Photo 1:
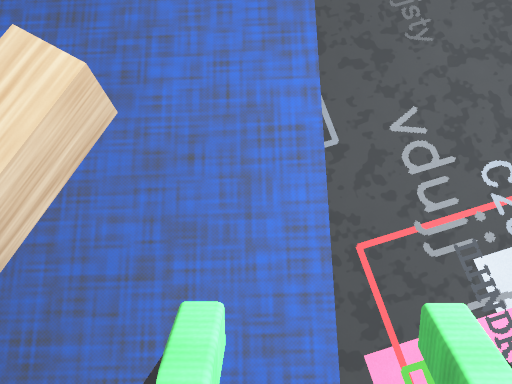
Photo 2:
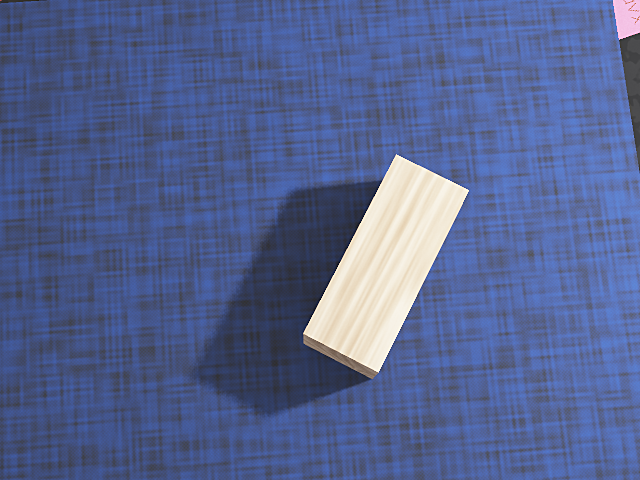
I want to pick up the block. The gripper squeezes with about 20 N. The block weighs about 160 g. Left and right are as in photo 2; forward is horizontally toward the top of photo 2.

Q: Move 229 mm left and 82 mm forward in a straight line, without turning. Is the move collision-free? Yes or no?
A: Yes
